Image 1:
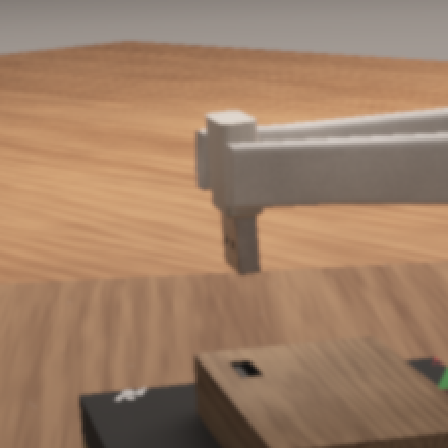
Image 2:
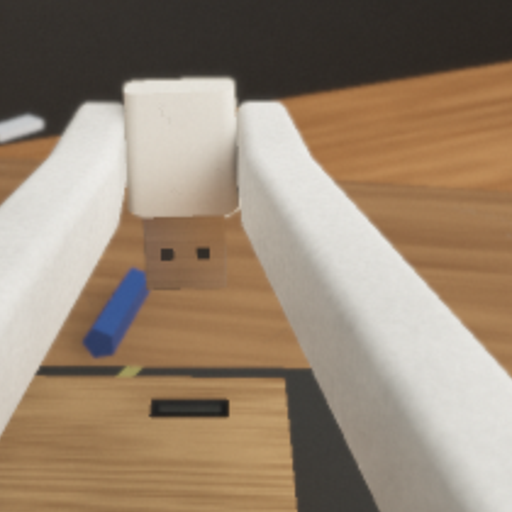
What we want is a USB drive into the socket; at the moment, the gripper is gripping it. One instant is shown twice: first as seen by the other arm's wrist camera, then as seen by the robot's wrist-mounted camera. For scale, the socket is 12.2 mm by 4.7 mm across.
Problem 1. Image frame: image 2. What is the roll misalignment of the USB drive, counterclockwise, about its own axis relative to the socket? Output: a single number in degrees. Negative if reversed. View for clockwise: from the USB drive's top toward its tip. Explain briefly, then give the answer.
Across its tip, its midline runs from [146, 284] to [227, 281]
Matched to the socket, that would run from [147, 283] to [227, 282]
So it's rolled about 2° counterclockwise
=> +2
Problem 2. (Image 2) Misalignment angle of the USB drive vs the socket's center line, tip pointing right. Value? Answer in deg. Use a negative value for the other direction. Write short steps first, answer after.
Tip at [186, 283]
30 mm back along its center line: [179, 88]
If it were straight, that would be at [183, 91]
The difference has a component of 4.0 px left
At about 7.03 px/mm, that's 4.0 / 7.03 = 0.6 mm
Its top leans asin(0.6 / 30) = 1° that way, so its tip points right
=> +1
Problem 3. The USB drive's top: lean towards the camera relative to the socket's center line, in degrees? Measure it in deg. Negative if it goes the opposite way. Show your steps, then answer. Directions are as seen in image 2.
Tip at [186, 283]
30 mm back along its center line: [179, 88]
If it were straight, that would be at [183, 91]
The difference has a component of 3.3 px away from the camera
At about 2.11 px/mm, that's 3.3 / 2.11 = 1.6 mm
Its top leans asin(1.6 / 30) = 3° that way, so its tip points towards the camera
=> -3
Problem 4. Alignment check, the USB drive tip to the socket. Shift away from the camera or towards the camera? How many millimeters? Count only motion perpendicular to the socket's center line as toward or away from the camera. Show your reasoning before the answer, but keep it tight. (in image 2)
Image 2: tip at [186, 283], socket at [189, 408]
Image 1: tip at [242, 267], socket at [246, 368]
Let g be the gap along the axis, d the offset away from image 2's camera, and s the offset to the right in image 2
s ≈ 0.0 mm
In image 2 it looks 17.5 mm out along the axis: 0.81 g + 0.59 d = 17.5
In image 1 it looks 0.1 mm across the axis (right is positive): -0.96 d - 0.28 s = 0.1
Solving: g = 21.7 mm, d = -0.1 mm
=> away, 0.1 mm
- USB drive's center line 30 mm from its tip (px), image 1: [230, 119]
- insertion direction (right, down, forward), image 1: [0.04, 0.93, 0.37]
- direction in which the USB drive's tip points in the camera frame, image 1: [0.08, 0.91, 0.40]
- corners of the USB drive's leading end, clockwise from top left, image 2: [147, 277], [226, 275], [227, 288], [146, 291]
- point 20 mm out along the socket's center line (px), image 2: [187, 292]
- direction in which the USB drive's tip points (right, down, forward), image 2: [0.03, 0.98, 0.21]
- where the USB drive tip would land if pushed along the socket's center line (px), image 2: [189, 408]
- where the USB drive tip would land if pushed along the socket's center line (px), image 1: [246, 368]
